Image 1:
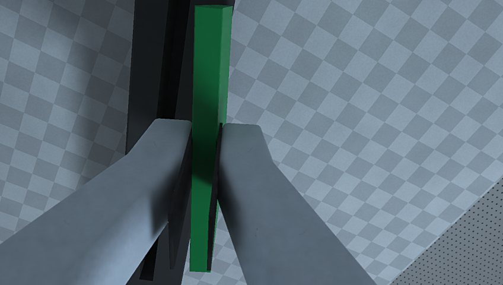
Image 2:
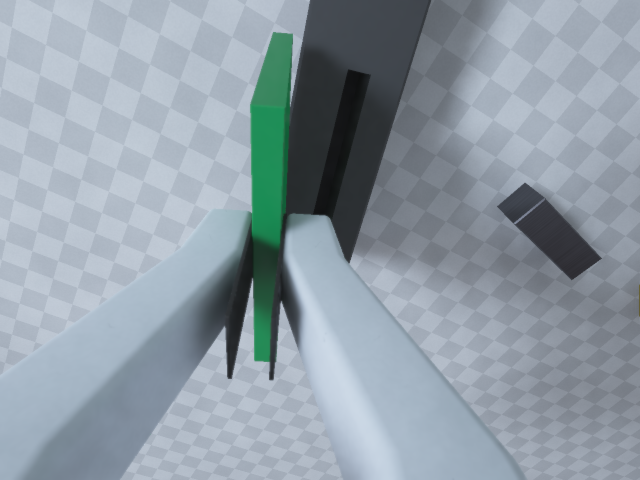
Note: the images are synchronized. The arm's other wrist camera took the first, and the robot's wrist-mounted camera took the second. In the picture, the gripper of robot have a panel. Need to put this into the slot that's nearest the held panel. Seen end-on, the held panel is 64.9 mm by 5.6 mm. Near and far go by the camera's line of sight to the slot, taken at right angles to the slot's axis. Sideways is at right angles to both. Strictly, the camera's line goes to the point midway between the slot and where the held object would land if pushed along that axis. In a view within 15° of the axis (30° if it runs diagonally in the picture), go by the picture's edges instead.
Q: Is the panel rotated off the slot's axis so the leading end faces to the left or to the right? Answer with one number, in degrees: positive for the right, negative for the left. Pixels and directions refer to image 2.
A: -1
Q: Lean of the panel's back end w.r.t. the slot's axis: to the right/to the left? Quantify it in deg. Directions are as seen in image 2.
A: 1° right
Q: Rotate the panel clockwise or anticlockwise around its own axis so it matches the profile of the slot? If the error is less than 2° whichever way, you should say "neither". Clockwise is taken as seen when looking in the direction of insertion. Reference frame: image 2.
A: Clockwise
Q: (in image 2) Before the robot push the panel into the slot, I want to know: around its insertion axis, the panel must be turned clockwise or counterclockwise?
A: Clockwise
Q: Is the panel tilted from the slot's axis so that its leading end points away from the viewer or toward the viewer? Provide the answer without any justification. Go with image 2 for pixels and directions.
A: Toward
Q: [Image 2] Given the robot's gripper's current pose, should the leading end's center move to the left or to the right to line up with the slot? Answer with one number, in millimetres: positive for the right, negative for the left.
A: +18.5
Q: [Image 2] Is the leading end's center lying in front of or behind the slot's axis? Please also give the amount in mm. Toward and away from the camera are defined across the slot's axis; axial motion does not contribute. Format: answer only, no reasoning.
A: 11.8 mm in front
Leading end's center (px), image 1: (220, 95)
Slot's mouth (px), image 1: (172, 60)
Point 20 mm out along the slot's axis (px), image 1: (162, 76)
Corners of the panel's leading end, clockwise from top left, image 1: (217, 4), (232, 6), (223, 171), (210, 170)
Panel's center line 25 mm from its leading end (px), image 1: (215, 113)
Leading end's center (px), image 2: (279, 142)
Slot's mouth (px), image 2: (334, 170)
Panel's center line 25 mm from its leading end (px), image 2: (275, 179)
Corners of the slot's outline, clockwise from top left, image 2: (348, 69), (370, 74), (323, 251), (304, 248)
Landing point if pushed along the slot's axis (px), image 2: (281, 137)
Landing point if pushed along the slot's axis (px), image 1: (221, 89)
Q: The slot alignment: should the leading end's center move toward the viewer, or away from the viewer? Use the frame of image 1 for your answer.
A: Toward
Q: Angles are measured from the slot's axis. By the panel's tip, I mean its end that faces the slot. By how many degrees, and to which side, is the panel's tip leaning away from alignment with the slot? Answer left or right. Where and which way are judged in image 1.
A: 3 degrees, right
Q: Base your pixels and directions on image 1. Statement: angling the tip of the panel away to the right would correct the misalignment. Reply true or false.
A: false
